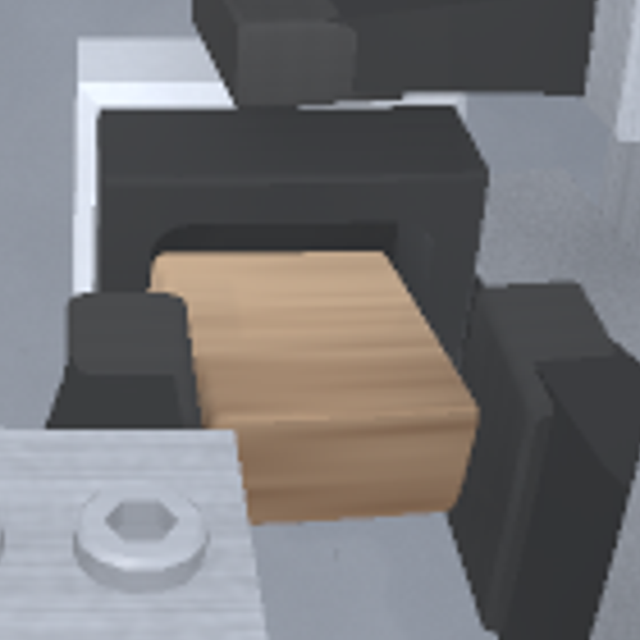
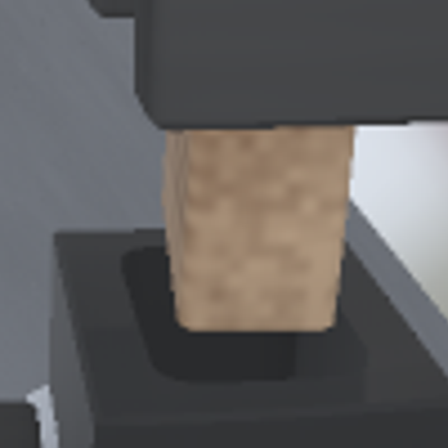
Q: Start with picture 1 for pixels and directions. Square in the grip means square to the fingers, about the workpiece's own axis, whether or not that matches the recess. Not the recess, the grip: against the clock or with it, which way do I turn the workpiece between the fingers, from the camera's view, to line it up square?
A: against
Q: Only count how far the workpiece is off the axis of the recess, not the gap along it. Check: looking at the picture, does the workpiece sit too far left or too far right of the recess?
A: Too far left
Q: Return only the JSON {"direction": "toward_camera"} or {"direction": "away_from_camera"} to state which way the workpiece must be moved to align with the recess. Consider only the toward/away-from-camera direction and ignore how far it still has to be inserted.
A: {"direction": "away_from_camera"}
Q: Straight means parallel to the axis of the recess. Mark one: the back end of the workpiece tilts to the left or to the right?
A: right
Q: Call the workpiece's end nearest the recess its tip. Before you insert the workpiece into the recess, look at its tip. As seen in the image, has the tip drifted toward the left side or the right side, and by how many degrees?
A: The left side, 7 degrees
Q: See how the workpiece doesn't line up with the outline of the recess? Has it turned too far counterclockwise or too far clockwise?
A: clockwise
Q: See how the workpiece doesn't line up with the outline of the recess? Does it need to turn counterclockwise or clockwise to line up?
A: counterclockwise
